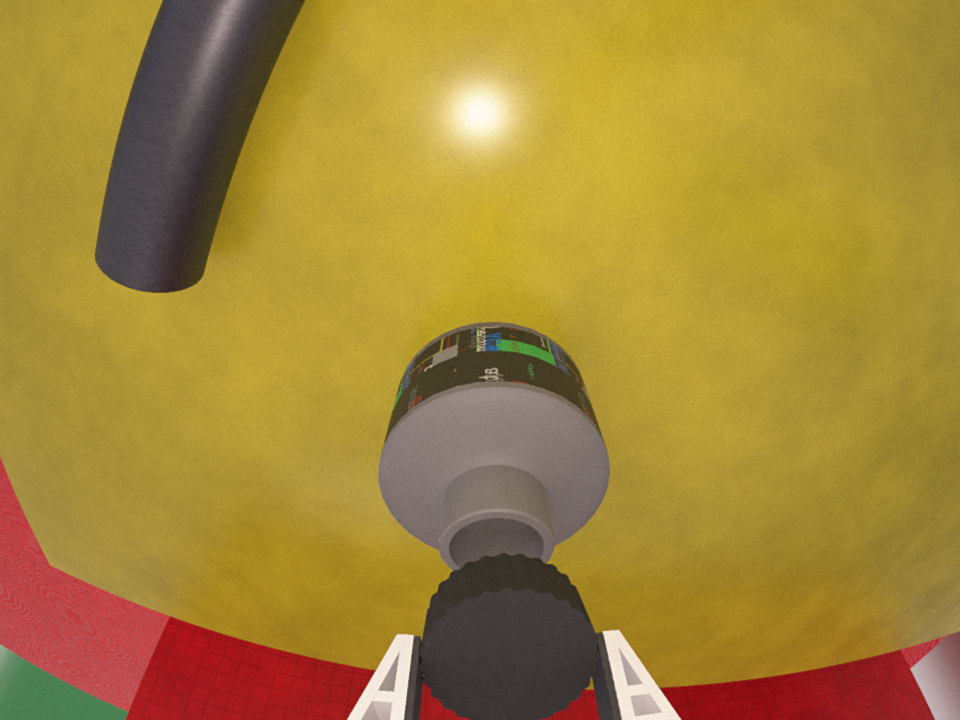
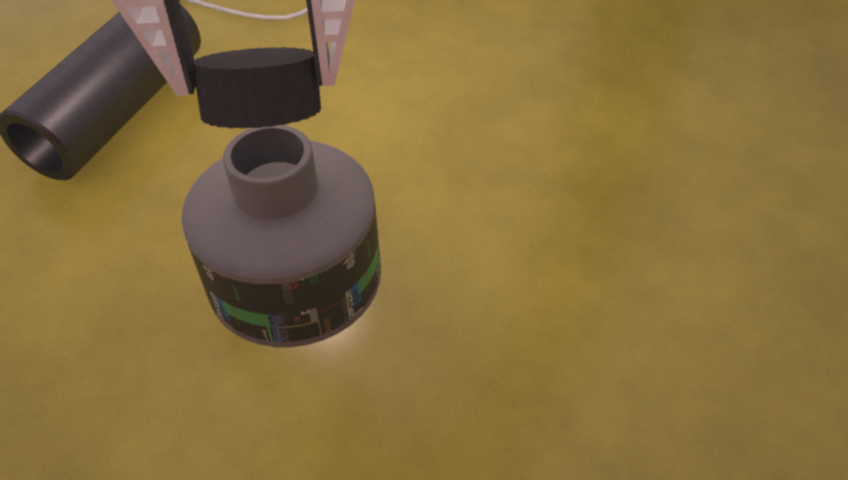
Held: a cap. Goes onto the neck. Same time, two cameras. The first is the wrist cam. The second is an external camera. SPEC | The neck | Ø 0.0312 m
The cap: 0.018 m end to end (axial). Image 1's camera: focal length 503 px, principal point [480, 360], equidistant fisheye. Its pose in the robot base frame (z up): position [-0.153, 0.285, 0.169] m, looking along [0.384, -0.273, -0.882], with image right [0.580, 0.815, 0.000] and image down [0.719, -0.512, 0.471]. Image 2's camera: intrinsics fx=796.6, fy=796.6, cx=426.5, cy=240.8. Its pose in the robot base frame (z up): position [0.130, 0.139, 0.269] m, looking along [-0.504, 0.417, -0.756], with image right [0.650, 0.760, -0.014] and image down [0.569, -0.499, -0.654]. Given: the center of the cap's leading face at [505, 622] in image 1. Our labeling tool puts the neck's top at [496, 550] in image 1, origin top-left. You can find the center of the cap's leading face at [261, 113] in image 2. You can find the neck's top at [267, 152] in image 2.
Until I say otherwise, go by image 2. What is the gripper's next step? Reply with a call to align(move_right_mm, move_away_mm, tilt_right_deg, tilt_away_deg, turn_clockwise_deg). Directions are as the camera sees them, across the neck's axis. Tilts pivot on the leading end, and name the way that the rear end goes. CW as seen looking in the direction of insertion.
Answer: align(-1.0, 4.2, -5, -26, 0)
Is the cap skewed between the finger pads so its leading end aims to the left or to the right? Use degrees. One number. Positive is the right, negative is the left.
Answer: -1
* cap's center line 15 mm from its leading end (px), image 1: [509, 656]
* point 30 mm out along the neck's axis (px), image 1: [499, 646]
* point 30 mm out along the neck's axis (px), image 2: [251, 83]
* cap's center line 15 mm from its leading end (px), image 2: [256, 67]
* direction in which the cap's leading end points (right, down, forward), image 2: [0.04, 0.92, 0.39]
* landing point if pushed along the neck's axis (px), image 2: [272, 159]
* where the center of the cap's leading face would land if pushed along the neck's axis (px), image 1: [502, 559]
